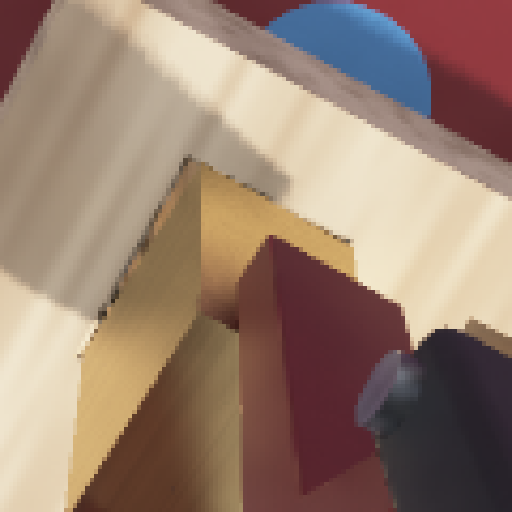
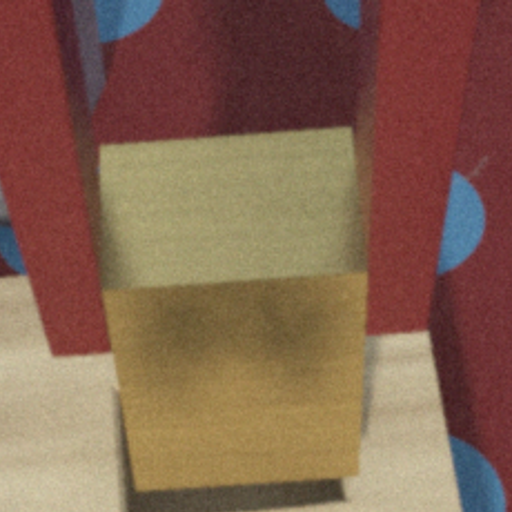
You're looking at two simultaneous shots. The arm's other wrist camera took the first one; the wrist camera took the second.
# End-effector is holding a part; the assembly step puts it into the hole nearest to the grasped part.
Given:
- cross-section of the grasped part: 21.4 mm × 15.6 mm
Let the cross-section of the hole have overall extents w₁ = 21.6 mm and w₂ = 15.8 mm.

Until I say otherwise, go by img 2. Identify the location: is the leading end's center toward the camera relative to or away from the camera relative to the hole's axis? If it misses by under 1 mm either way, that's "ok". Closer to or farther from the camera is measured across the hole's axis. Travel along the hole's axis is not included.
ok
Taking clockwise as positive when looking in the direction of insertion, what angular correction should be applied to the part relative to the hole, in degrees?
-2°
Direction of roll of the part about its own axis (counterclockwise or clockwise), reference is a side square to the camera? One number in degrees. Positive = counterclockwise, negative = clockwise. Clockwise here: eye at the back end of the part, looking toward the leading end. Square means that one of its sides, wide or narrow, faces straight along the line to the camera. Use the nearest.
0
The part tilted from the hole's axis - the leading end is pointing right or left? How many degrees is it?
0 degrees
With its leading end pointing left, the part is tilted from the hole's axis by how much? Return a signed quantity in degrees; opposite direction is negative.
0
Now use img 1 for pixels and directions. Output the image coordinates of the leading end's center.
[217, 300]
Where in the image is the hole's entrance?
[212, 298]
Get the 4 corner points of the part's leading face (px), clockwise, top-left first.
[201, 161], [353, 247], [232, 429], [83, 352]
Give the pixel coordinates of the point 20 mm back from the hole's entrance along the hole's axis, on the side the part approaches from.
[211, 398]
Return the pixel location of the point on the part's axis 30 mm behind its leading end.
[217, 460]
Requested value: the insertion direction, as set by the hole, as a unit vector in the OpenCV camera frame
[-0.08, -0.52, 0.85]
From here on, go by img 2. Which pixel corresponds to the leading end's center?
[242, 416]
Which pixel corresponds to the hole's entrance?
[228, 441]
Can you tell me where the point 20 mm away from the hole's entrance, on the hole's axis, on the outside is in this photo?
[219, 318]
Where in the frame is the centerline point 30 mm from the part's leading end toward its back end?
[230, 212]
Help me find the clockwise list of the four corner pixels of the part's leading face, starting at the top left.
[133, 359], [345, 345], [358, 476], [136, 491]
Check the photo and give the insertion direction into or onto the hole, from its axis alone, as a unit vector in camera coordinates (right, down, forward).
[0.07, 0.50, 0.86]
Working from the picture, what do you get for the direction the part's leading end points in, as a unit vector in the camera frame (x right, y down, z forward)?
[0.07, 0.50, 0.86]
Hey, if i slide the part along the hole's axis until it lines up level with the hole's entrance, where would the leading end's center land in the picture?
[244, 437]
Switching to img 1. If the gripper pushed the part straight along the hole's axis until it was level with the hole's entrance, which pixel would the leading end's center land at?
[217, 283]
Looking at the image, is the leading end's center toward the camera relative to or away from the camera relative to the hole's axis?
Toward
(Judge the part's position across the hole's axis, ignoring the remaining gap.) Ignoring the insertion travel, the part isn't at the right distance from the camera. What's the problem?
It's too close to the camera.
